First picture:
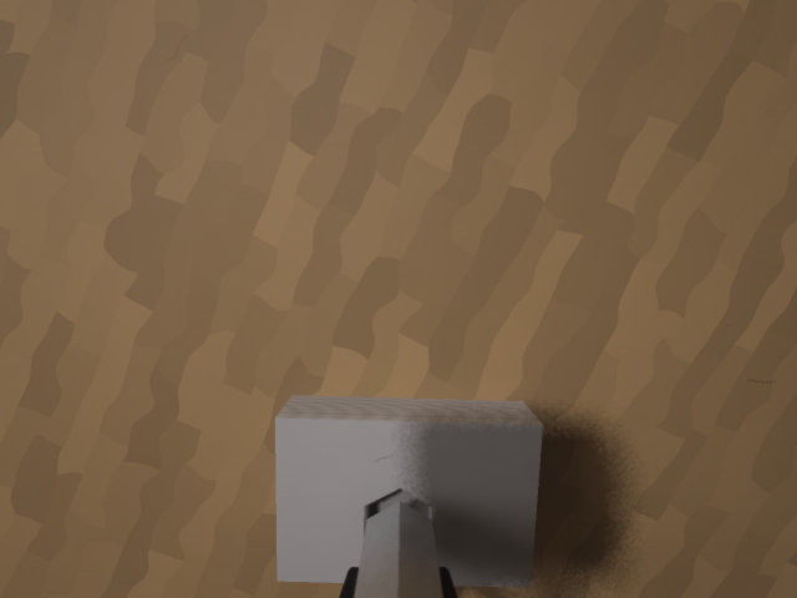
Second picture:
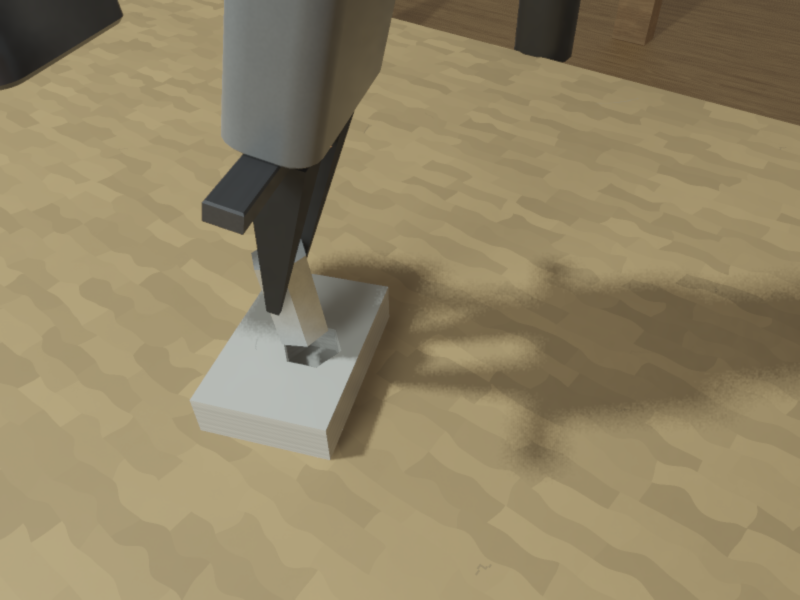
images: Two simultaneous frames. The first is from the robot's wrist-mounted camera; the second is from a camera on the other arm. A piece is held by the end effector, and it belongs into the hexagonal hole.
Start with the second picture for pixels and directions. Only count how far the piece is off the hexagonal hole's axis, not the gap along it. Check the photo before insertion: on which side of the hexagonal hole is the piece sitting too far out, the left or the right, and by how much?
The left, 2 mm
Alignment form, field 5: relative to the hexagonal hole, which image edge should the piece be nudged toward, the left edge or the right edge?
Right edge
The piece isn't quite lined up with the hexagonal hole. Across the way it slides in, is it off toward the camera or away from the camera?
away
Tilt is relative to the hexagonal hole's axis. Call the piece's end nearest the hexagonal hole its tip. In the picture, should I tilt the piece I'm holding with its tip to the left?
Yes
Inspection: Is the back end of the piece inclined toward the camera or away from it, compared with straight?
The back end is inclined 2.8° away from the camera.
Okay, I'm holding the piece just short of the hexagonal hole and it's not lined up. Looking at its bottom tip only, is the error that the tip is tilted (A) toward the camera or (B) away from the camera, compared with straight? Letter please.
A
